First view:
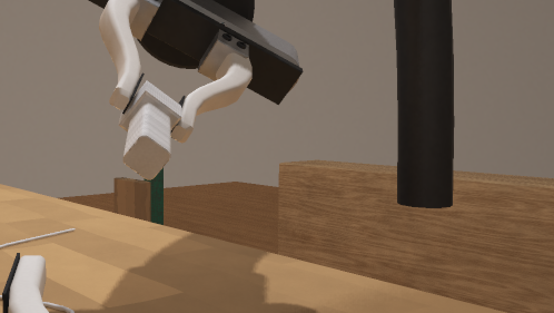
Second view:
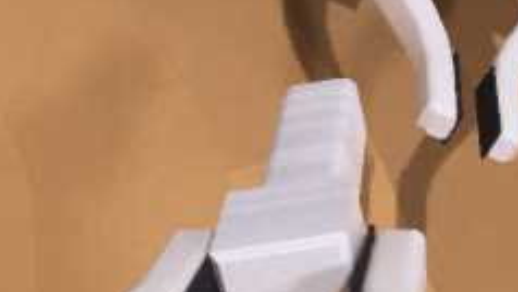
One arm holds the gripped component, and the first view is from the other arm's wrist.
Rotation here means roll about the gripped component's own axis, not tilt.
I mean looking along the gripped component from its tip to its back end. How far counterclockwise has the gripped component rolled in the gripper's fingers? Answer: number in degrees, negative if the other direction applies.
-9
